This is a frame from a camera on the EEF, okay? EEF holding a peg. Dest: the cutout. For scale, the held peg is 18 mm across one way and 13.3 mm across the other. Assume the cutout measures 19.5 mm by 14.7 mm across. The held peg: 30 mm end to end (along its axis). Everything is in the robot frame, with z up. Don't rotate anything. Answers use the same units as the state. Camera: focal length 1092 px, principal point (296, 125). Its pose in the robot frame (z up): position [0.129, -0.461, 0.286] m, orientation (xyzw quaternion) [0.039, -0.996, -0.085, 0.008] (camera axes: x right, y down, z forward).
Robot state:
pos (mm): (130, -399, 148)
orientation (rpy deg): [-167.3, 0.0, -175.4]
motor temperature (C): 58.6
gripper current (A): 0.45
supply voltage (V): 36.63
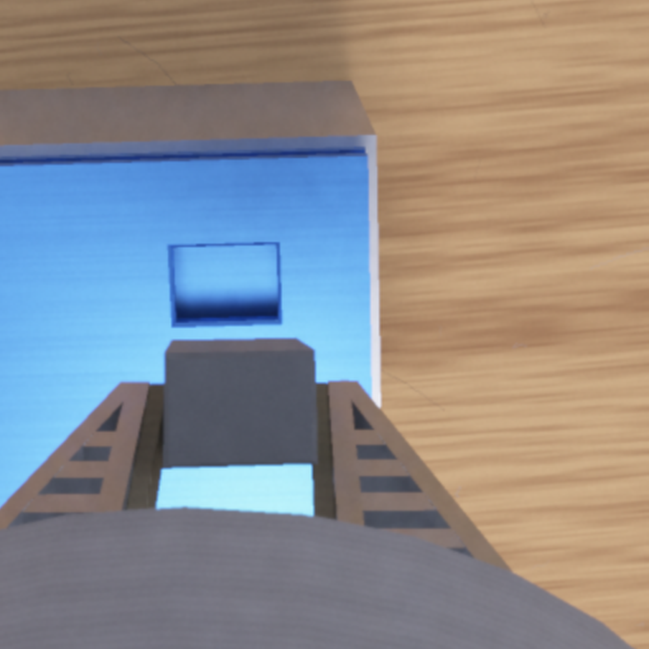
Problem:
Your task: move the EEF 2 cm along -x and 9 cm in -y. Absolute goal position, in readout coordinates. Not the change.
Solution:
(110, -489, 148)
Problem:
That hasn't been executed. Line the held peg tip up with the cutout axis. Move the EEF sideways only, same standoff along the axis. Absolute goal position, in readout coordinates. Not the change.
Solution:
(134, -398, 148)
